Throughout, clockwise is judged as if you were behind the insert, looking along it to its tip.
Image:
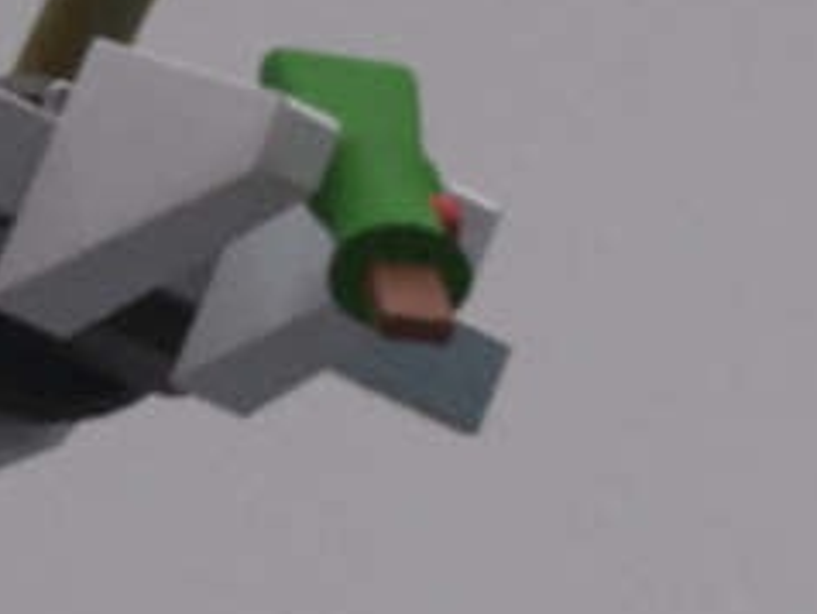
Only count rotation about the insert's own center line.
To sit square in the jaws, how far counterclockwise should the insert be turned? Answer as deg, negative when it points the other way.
21
